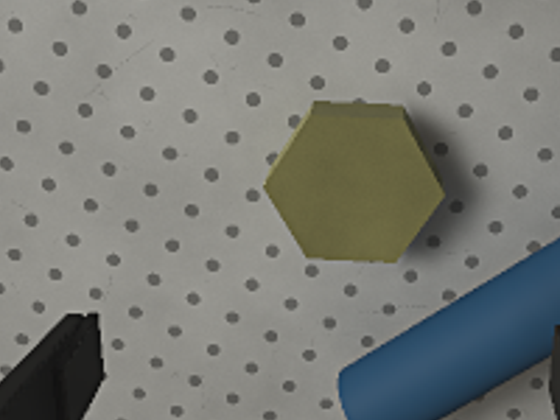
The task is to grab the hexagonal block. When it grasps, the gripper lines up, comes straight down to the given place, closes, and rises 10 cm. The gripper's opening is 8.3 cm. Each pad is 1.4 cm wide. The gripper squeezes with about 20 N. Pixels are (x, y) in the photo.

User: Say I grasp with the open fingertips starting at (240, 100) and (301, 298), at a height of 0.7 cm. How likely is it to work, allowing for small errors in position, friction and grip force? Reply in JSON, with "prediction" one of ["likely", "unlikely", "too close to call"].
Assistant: {"prediction": "too close to call"}
